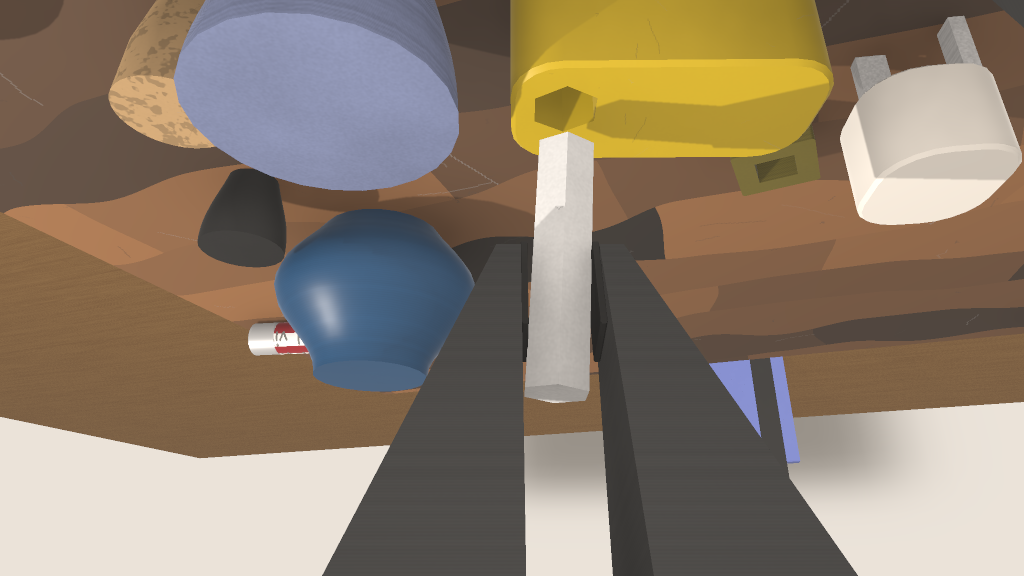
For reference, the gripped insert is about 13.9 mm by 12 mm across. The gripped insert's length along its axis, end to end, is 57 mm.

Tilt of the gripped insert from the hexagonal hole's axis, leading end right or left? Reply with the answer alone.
right

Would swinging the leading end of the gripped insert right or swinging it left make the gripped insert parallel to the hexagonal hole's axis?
left

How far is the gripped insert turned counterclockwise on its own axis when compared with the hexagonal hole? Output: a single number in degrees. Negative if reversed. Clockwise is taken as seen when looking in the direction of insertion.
-1

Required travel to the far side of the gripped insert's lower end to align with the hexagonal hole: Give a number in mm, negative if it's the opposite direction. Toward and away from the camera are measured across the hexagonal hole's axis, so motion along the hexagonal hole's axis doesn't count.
-2.1

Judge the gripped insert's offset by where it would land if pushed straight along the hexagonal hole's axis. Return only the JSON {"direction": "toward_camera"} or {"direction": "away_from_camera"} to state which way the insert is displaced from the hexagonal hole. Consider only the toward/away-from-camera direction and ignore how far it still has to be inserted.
{"direction": "away_from_camera"}

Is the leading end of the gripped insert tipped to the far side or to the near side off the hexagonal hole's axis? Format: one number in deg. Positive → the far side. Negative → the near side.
1

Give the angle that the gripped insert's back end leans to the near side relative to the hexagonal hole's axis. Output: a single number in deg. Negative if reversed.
1

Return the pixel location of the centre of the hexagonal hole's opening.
x=565, y=109

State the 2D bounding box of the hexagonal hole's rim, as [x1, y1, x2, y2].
[534, 87, 597, 130]

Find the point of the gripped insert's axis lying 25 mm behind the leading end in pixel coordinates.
x=561, y=248

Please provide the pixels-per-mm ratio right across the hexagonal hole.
4.4

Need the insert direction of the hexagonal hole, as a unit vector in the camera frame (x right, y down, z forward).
[0.00, -0.92, 0.40]

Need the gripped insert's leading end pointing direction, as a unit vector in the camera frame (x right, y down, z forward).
[0.07, -0.91, 0.41]

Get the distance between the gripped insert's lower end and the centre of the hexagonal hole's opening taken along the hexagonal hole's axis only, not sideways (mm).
9.8

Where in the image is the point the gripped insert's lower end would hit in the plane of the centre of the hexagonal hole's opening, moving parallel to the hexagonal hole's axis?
x=564, y=115

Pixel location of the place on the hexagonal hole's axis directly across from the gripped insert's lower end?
x=566, y=145

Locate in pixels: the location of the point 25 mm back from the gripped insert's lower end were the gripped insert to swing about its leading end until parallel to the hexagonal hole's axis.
x=569, y=249
